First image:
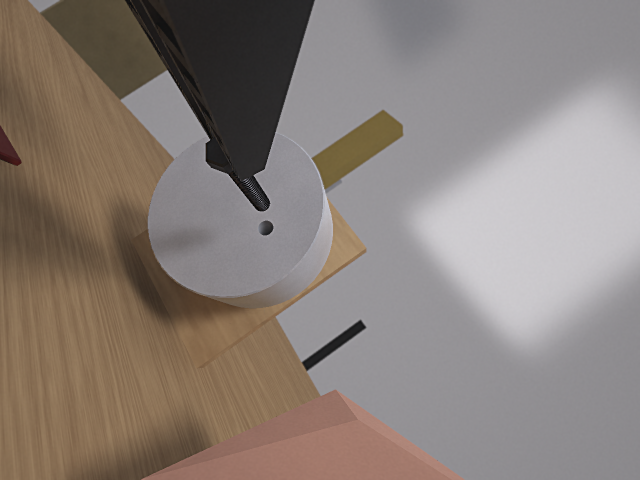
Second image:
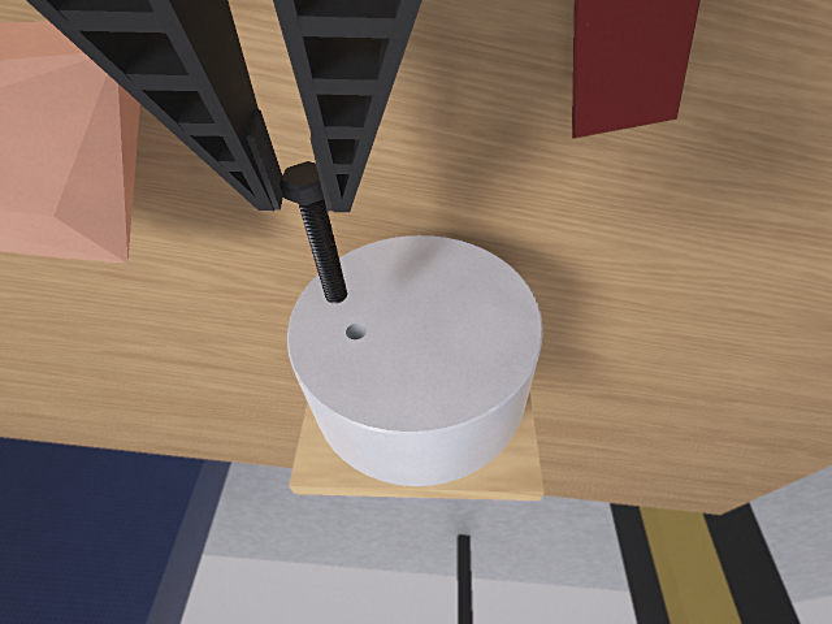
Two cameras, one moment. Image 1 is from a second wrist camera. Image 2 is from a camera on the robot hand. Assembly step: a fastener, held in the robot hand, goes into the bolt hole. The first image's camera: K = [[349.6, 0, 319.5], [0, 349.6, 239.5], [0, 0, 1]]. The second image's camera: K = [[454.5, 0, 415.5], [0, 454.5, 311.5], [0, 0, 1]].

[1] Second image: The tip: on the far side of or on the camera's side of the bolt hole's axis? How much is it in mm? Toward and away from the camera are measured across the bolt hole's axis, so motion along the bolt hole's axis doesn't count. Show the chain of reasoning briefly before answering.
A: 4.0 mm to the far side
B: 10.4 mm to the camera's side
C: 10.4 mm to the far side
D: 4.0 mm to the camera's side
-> The second image: tip at [336, 296], bolt hole at [356, 331]
The first image: tip at [262, 204], bolt hole at [265, 227]
Let g be the gap along the axis, d the offset away from the second image's camera, and s the offset to the right in the second image
s ≈ -2.9 mm
In the second image it looks 10.3 mm out along the axis: 0.64 g + 0.77 d + 0.01 s = 10.3
In the first image it looks 4.5 mm across the axis (right is positive): -0.97 d - 0.23 s = 4.5
Solving: g = 20.9 mm, d = -4.0 mm
Final answer: D
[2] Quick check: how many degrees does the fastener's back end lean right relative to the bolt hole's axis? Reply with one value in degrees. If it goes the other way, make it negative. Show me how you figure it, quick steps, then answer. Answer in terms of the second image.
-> Tip at [336, 296]
30 mm back along its center line: [311, 201]
If it were straight, that would be at [311, 201]
The difference has a component of 0.0 px right
At about 4.72 px/mm, that's 0.0 / 4.72 = 0.0 mm
Its back end leans asin(0.0 / 30) = 0° that way
Final answer: 0
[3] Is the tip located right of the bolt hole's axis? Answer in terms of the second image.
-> No
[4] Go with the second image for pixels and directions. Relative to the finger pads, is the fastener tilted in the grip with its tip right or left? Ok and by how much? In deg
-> Right, 4°
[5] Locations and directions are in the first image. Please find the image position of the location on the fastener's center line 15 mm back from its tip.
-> [249, 185]
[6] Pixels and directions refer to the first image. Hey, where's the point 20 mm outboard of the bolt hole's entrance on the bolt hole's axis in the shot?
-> [250, 209]
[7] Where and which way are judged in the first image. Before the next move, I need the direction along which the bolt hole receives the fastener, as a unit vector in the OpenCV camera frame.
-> [0.13, 0.30, 0.95]
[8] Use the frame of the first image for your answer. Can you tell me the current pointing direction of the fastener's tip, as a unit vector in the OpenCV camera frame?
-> [0.13, 0.30, 0.95]
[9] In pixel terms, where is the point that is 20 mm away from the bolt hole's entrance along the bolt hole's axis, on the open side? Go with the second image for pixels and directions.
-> [345, 285]
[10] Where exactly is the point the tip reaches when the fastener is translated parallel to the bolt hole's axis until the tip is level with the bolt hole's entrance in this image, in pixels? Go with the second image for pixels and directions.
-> [349, 343]
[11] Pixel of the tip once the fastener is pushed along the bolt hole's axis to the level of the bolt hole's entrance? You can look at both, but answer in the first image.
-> [276, 224]
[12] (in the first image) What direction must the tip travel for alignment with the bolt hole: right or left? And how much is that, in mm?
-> Left, 4.7 mm
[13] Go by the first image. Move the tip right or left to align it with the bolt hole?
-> Left
